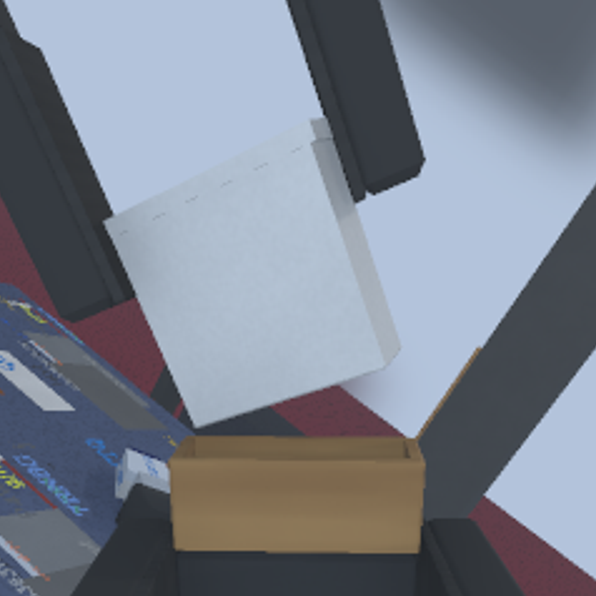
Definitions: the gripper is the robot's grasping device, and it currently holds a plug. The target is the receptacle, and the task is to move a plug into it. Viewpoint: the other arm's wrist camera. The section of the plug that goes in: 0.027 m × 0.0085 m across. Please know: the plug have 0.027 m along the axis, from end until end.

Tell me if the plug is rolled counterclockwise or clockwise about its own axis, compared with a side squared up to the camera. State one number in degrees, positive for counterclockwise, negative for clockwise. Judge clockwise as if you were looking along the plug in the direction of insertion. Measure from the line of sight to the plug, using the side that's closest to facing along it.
-24
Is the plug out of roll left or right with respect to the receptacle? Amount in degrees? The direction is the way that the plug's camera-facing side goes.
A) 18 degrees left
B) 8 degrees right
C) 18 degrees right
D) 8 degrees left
A
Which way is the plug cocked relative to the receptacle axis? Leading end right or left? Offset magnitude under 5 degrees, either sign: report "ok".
Right
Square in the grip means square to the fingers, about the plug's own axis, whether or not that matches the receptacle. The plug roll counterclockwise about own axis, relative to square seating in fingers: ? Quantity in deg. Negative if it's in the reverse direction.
-18
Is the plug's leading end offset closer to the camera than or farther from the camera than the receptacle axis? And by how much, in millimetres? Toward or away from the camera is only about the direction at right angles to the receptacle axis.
4.0 mm farther
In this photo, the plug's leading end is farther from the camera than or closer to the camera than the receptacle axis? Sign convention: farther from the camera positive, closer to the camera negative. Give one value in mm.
4.0
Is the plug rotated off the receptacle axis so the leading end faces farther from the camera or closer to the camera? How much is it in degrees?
0 degrees
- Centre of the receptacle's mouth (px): (297, 447)
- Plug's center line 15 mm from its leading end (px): (251, 273)
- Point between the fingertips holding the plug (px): (242, 251)
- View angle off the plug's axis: 80 degrees
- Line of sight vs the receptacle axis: 75 degrees
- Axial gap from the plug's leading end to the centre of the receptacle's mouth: 6.4 mm
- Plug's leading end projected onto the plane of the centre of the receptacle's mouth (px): (296, 440)
